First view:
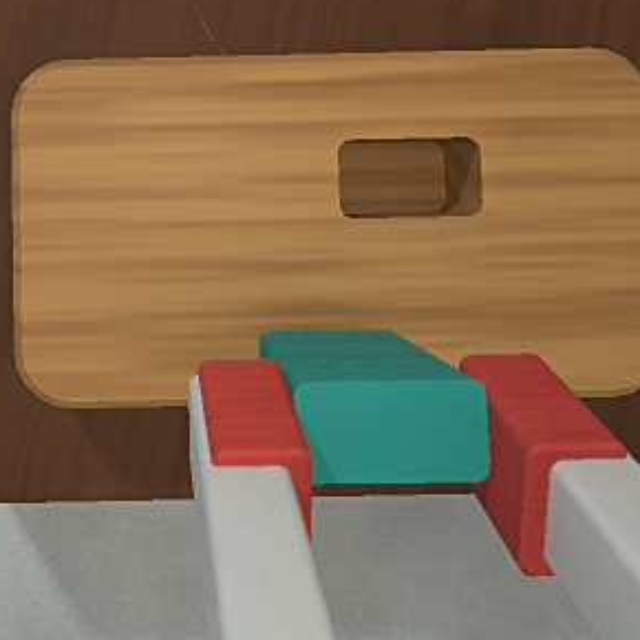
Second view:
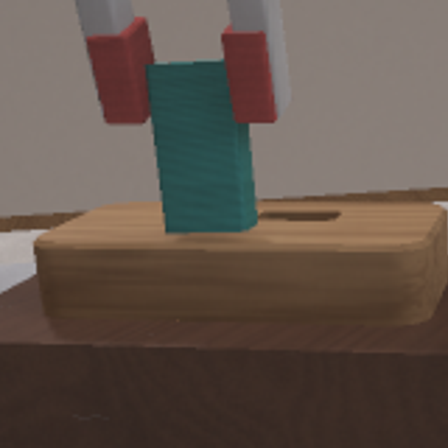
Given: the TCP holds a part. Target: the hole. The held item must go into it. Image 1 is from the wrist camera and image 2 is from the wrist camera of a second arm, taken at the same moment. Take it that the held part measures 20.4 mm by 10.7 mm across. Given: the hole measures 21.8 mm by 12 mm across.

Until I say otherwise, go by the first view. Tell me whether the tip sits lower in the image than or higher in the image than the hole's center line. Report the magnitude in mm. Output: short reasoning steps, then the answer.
Tip at (329, 367), hole at (410, 177)
Gap along the axis ≈ 2.4 mm
Pushed straight in, it lands at (325, 364)
Its miss has a component of 186.4 px down in the image
Scale that way ≈ 6.68 px/mm
Offset = 186.4 / 6.68 = 27.9 mm
=> Lower, 27.9 mm

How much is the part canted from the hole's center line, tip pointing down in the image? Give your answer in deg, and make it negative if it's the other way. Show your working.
Tip at (329, 367)
30 mm back along its center line: (375, 414)
If it were straight, that would be at (383, 420)
The difference has a component of 6.0 px up in the image
At about 8.9 px/mm, that's 6.0 / 8.9 = 0.7 mm
Its back end leans asin(0.7 / 30) = 1° that way, so its tip points down in the image
=> 1
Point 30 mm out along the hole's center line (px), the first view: (484, 177)
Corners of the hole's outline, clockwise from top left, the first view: (337, 139), (479, 136), (483, 215), (340, 218)
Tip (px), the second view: (212, 228)
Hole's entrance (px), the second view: (297, 215)
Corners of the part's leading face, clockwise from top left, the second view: (163, 233), (179, 225), (259, 223), (247, 231)
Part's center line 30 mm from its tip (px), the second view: (197, 96)
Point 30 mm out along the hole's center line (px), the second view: (290, 95)
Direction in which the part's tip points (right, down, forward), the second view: [0.06, 0.93, 0.35]
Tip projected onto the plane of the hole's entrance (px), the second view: (213, 238)
